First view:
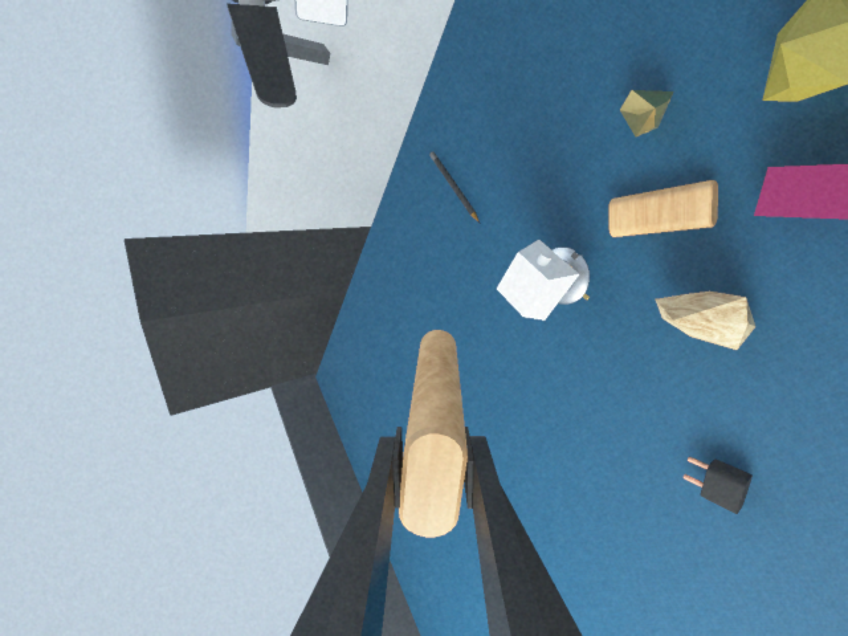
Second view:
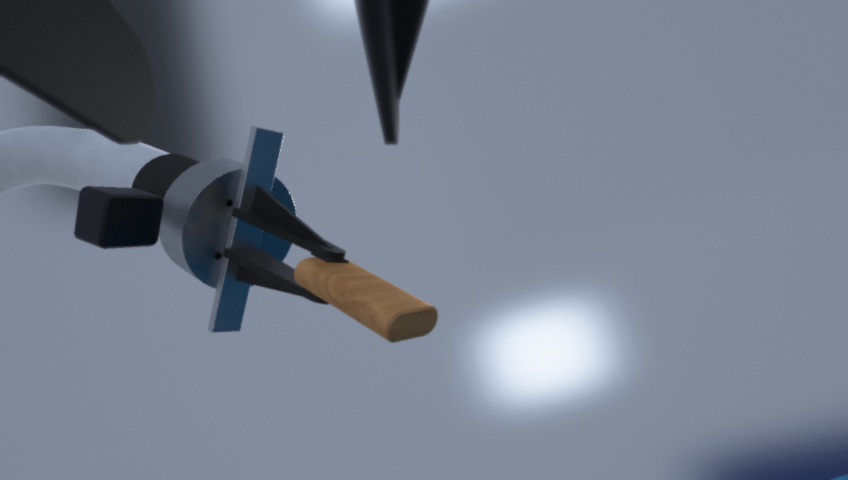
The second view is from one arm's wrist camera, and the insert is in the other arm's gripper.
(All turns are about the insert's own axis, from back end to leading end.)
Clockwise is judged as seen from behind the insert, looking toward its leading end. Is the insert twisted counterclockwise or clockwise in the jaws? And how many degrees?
Clockwise, 6.2°
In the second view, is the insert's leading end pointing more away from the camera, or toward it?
Toward
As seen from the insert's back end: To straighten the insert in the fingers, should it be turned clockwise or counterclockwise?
Counterclockwise
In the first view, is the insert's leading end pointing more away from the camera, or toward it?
Away
